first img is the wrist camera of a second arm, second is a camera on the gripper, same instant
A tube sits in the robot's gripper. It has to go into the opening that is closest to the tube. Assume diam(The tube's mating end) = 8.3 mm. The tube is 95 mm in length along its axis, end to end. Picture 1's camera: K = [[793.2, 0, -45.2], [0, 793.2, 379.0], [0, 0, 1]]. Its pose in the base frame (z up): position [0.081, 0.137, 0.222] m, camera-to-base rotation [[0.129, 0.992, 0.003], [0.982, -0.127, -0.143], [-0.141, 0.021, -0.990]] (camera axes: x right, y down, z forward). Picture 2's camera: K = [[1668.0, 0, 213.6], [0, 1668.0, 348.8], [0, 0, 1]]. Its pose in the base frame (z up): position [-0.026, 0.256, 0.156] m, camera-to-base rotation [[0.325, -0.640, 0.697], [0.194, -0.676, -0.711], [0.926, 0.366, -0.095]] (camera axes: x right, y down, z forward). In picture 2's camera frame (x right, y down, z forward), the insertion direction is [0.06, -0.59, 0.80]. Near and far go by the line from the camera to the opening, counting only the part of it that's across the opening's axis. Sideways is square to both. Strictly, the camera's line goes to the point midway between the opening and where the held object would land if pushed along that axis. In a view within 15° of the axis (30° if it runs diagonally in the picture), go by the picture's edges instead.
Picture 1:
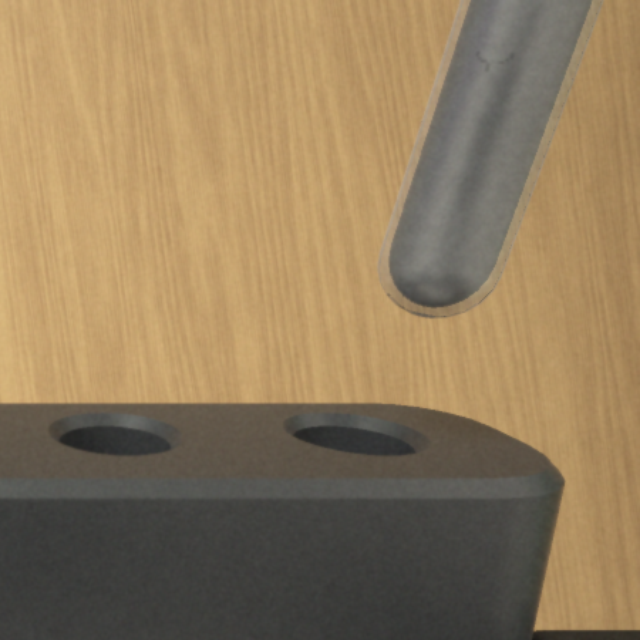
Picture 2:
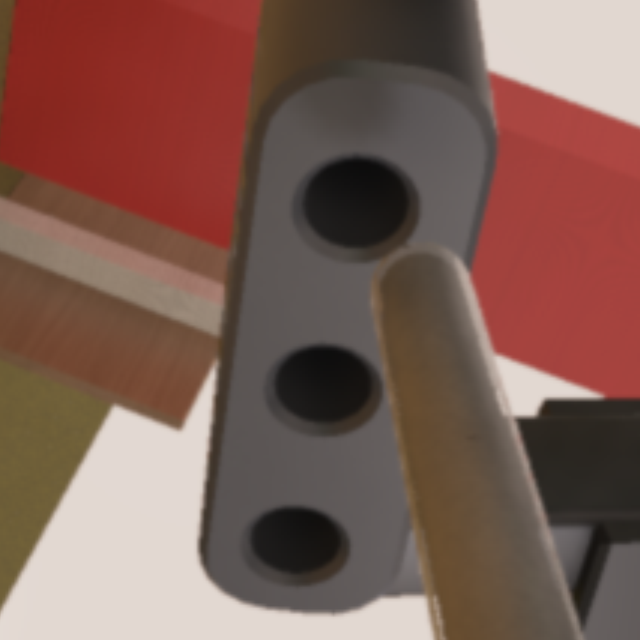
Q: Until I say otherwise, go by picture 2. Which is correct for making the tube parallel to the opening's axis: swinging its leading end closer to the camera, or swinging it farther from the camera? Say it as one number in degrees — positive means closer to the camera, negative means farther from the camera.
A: 8.5

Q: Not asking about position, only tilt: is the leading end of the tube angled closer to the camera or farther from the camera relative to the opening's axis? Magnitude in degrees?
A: 8.5° farther

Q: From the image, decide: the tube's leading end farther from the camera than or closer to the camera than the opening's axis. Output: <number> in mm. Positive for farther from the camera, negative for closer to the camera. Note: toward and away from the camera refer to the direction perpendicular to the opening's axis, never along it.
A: -1

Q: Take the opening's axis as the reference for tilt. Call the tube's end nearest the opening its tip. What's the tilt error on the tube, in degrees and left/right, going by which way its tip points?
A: 4.3° left

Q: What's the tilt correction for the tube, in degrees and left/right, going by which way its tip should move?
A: 4.3° right
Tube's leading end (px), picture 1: (421, 315)
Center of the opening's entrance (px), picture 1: (353, 432)
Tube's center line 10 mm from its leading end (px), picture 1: (466, 184)
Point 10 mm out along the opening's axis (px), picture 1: (369, 319)
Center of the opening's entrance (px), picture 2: (355, 209)
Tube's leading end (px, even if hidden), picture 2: (415, 271)
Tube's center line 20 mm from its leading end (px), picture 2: (444, 386)
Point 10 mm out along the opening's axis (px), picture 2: (356, 271)
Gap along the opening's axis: 11 mm
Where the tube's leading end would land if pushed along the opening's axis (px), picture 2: (411, 202)
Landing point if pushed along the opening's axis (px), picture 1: (400, 451)
